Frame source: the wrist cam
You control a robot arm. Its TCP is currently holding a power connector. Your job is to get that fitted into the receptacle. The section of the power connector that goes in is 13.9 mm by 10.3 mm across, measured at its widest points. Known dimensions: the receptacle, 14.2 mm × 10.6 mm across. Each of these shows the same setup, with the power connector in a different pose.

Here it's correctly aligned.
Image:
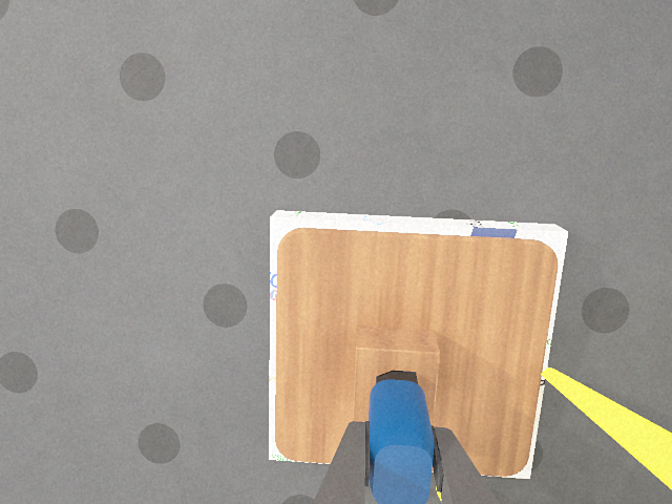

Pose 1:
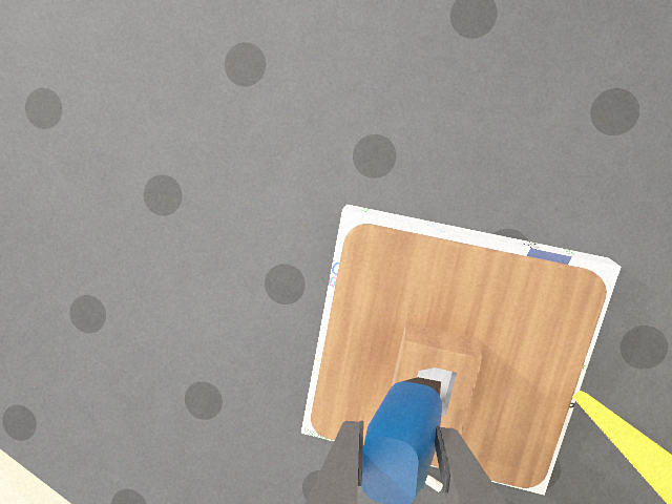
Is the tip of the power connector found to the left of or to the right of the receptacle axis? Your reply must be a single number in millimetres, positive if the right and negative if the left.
-4
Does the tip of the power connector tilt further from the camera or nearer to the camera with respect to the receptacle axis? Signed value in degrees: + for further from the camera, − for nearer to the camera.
+4
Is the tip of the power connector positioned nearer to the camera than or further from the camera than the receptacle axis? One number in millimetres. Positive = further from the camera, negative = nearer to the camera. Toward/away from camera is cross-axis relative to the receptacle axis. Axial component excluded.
-3
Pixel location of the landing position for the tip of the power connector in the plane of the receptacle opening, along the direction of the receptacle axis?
[419, 381]

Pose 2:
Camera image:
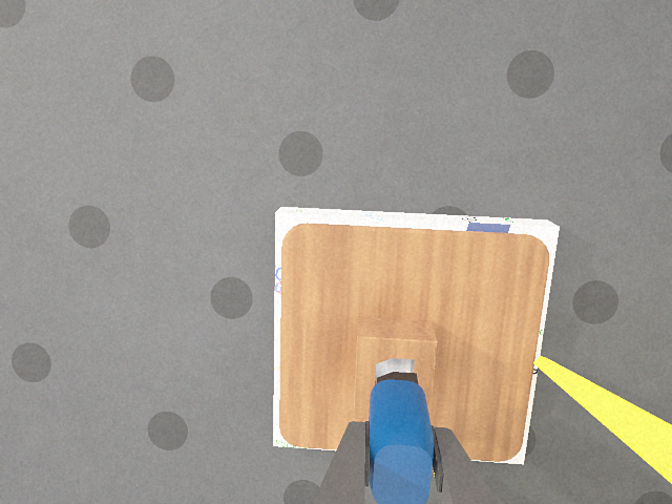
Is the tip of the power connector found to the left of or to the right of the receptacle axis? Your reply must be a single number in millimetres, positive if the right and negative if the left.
0
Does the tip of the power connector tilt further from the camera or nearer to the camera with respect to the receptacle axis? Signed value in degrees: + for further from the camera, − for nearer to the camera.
0
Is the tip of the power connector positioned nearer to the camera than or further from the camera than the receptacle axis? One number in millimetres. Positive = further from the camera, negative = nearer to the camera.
0
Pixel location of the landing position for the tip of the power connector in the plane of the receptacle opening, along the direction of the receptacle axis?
[393, 381]

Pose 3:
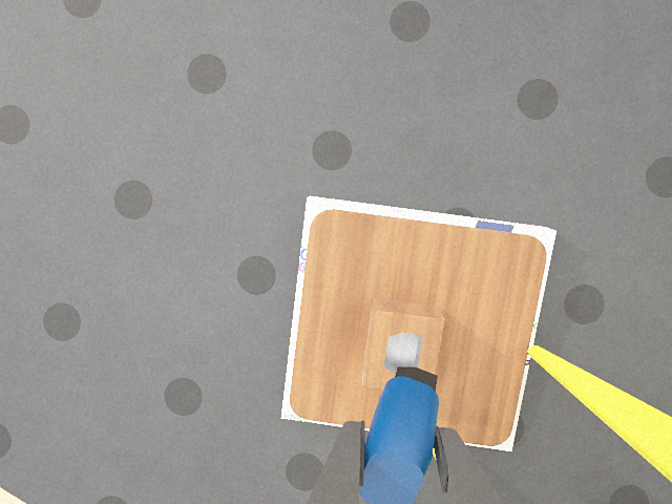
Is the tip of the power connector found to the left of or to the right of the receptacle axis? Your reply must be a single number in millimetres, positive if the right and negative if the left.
0
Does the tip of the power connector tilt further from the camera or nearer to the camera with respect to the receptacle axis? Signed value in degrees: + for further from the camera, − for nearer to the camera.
-9
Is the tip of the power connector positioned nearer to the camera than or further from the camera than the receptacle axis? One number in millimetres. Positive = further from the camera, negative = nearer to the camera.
0
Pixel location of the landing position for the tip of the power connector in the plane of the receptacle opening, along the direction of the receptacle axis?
[403, 354]

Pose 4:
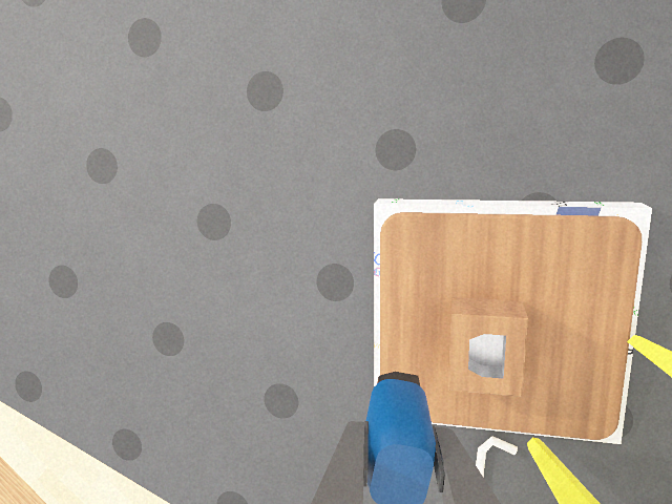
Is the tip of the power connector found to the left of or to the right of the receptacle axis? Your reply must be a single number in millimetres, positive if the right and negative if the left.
-25
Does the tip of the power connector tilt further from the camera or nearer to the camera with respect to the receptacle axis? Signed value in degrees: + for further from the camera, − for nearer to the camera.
0
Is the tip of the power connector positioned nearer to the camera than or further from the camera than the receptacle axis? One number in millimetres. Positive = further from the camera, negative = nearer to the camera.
+2
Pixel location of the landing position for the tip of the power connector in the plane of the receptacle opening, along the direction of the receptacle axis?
[403, 352]

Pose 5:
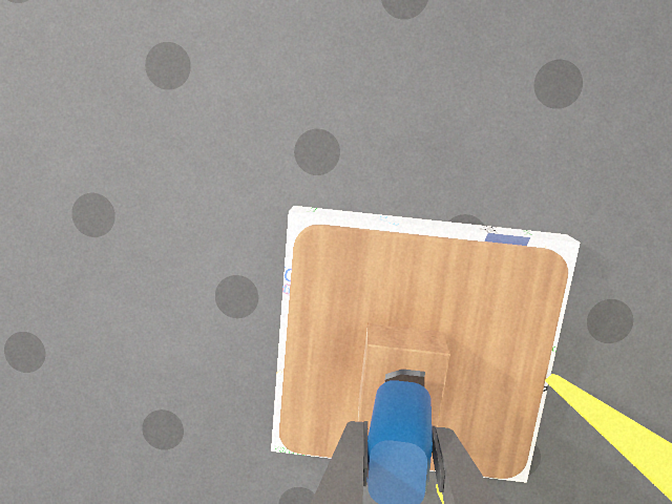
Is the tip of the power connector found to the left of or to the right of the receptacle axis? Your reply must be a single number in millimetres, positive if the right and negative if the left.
0
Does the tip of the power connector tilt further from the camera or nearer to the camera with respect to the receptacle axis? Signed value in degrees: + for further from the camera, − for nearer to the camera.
+3
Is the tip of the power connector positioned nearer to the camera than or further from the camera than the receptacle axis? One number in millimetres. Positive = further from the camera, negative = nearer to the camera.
0
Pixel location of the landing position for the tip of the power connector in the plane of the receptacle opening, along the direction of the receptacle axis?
[402, 392]
